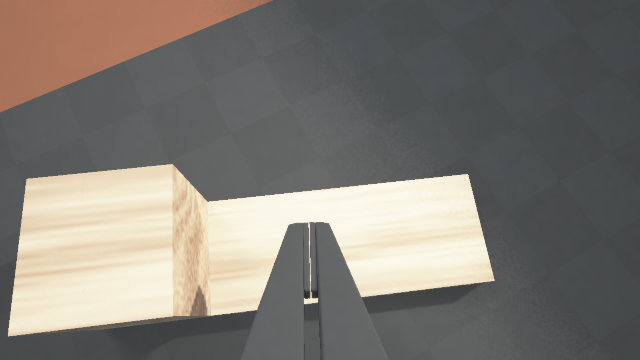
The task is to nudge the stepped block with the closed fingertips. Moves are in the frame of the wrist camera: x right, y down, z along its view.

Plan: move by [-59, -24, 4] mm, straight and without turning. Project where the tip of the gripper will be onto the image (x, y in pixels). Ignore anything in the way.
[138, 154]

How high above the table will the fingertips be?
49 mm

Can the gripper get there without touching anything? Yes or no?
No
